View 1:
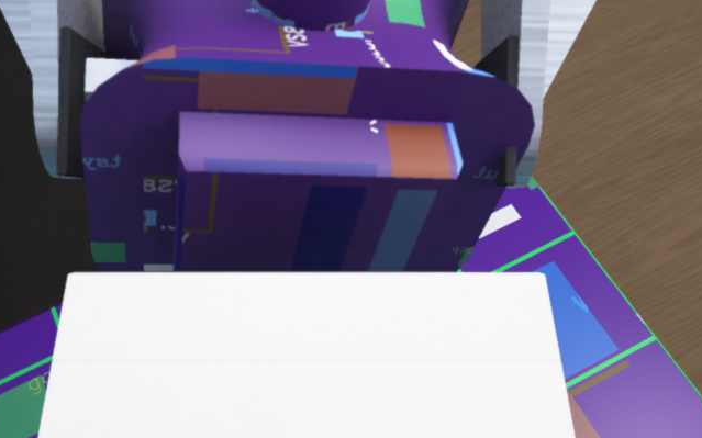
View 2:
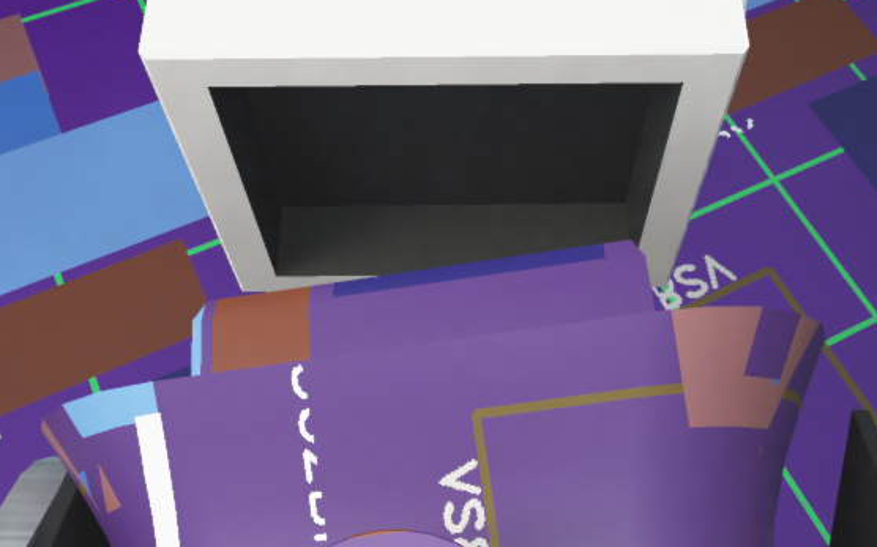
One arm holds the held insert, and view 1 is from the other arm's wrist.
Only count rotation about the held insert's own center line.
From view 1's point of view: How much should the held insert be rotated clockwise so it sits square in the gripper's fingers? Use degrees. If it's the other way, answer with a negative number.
-8
